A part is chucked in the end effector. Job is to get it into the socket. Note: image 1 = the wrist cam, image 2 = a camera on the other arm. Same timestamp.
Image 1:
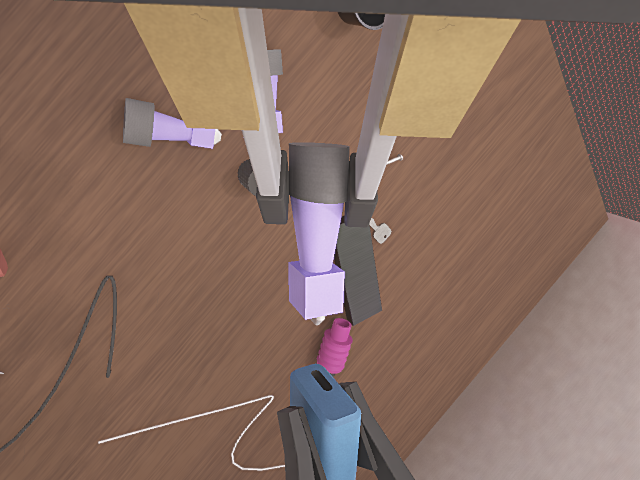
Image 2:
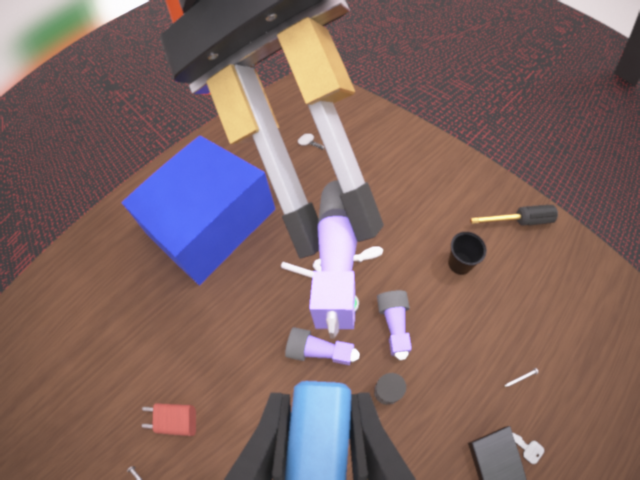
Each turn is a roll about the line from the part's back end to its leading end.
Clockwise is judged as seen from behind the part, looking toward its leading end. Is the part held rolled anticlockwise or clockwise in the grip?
Anticlockwise
